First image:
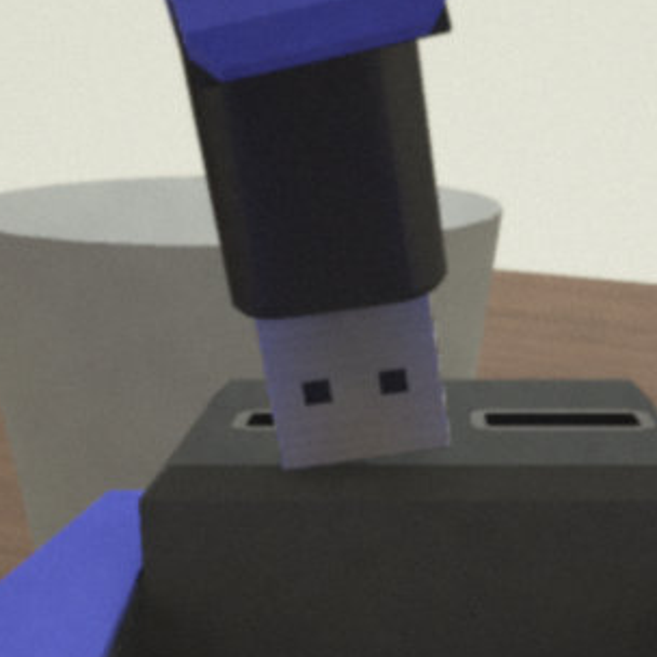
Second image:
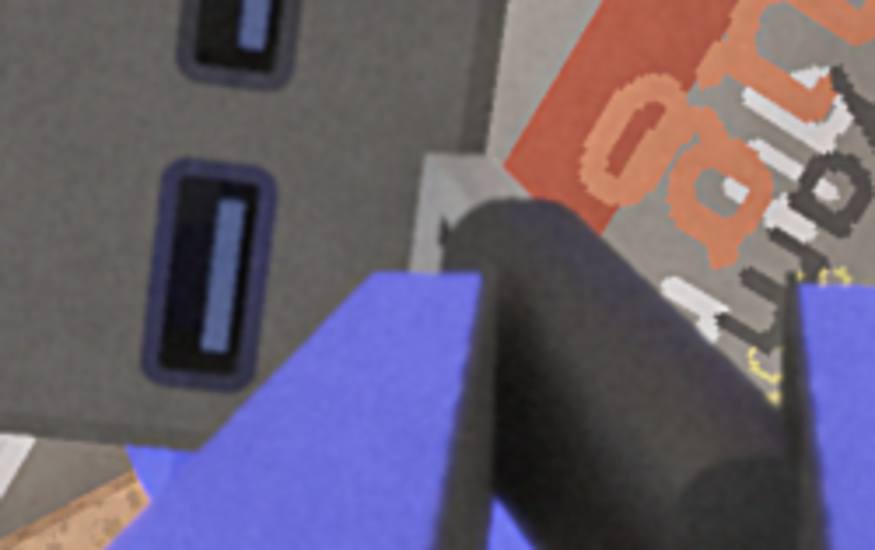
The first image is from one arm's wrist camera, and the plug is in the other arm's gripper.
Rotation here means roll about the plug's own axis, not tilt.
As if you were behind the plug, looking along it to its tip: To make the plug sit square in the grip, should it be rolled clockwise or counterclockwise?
Counterclockwise
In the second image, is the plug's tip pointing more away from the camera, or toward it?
Away
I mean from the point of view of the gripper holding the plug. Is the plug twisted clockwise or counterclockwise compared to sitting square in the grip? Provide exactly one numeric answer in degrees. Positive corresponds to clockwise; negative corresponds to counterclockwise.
8
